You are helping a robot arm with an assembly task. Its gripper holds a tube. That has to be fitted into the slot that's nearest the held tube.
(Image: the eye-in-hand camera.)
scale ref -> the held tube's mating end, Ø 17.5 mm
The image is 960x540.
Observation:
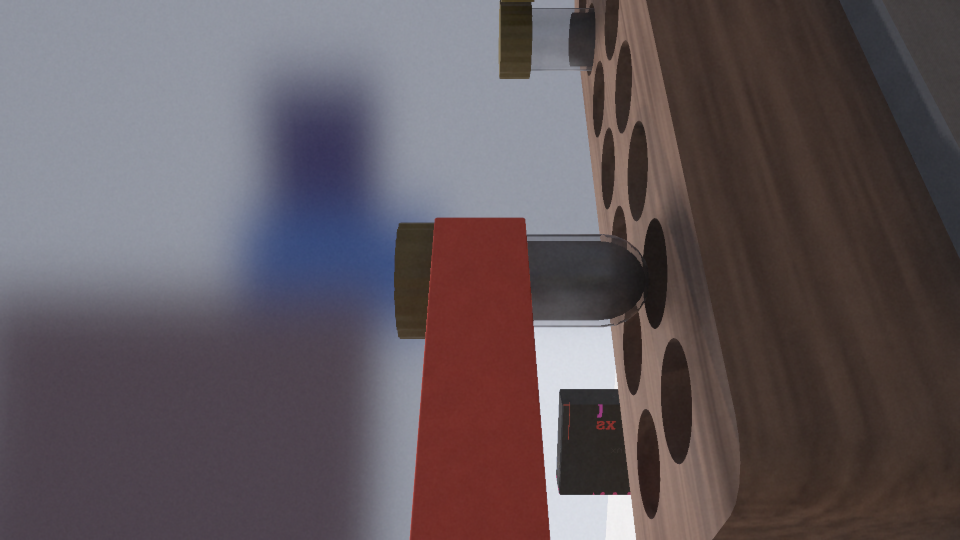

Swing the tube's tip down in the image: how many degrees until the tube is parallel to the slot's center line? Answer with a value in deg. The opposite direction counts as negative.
0
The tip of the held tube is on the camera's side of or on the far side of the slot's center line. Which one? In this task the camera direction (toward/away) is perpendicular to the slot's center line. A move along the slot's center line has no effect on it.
far side
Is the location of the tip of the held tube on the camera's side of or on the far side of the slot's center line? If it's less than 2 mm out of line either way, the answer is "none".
far side
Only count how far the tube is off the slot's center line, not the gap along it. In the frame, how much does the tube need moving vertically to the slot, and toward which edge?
1 mm, toward the top edge
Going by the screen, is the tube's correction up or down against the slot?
The correction is up on the screen.
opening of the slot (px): (654, 273)
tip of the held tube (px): (648, 280)
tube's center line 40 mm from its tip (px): (435, 280)
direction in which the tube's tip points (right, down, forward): [1.00, 0.00, 0.00]
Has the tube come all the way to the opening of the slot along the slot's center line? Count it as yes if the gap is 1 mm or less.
yes
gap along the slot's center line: 0 mm
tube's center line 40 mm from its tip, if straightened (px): (435, 280)
